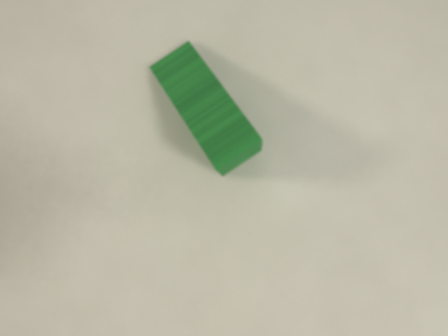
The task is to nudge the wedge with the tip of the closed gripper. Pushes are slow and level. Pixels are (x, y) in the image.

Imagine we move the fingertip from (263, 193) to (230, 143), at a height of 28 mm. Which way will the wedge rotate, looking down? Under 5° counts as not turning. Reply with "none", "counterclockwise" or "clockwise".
none
